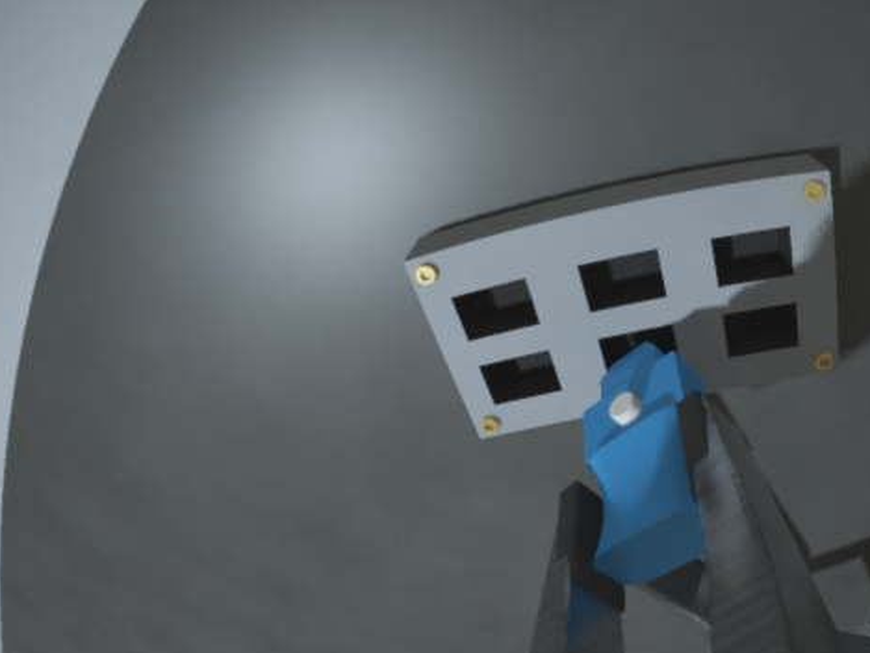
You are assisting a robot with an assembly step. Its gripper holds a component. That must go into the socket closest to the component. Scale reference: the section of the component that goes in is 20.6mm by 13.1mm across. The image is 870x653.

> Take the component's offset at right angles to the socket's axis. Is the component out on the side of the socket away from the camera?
Yes
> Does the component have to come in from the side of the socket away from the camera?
Yes
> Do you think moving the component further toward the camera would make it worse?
No
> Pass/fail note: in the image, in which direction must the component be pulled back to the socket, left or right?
Right
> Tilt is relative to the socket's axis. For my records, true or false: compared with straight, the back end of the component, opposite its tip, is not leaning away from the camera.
False
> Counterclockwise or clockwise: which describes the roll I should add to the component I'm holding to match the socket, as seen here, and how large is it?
Clockwise, 28°.
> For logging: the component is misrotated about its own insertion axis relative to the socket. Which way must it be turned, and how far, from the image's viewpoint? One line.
clockwise 28 degrees
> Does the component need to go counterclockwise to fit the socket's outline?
No
